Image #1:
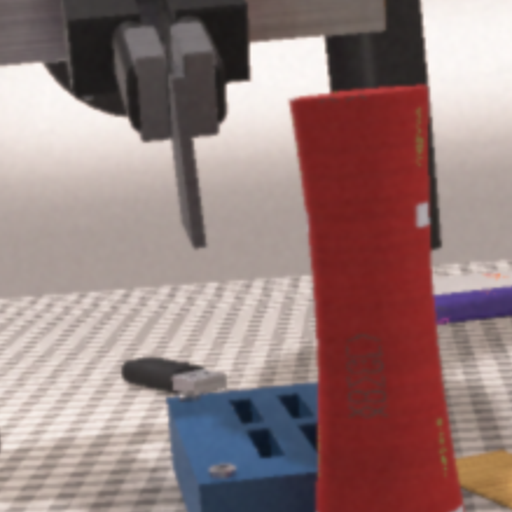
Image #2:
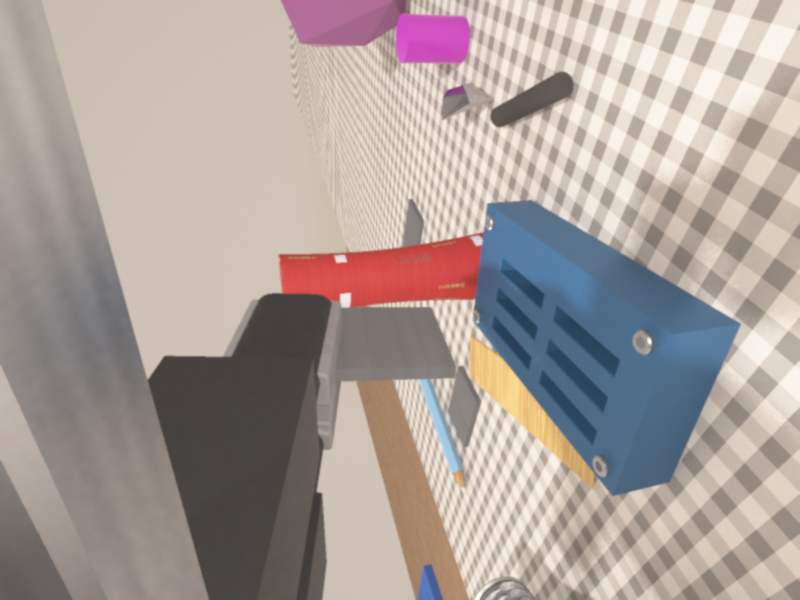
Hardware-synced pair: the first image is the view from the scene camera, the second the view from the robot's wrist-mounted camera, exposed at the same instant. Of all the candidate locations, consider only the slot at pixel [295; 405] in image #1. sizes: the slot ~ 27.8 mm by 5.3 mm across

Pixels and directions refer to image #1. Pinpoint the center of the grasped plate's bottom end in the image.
(193, 235)

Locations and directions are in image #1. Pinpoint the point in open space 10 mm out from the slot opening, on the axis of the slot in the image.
(292, 364)

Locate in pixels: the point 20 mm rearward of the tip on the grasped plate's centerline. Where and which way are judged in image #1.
(183, 151)

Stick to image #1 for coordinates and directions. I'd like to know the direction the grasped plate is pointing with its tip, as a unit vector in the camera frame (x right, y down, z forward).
[0.13, 0.95, 0.29]

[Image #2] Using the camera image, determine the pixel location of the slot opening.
(573, 372)

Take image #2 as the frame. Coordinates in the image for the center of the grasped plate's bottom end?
(442, 339)

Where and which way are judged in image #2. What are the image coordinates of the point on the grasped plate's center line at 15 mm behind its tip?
(379, 340)

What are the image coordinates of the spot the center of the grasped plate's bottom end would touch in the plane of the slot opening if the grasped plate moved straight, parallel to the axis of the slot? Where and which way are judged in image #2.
(597, 317)

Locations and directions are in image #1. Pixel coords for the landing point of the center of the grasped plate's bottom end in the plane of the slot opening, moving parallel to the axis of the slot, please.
(210, 411)

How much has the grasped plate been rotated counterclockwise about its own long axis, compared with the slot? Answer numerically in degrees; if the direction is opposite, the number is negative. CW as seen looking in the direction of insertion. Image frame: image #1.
0

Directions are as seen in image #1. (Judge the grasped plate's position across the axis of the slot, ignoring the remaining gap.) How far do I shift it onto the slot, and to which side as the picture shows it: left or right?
20 mm to the right

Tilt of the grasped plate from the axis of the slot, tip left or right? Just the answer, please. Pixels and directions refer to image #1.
Right

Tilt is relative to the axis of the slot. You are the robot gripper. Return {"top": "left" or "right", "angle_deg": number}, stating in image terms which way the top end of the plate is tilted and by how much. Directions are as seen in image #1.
{"top": "left", "angle_deg": 2}

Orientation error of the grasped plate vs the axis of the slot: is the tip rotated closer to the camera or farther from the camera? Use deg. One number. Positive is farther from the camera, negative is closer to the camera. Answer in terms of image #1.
8

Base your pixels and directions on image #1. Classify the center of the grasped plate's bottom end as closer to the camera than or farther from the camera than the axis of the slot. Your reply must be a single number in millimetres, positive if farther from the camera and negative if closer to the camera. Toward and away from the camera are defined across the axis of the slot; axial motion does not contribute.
1
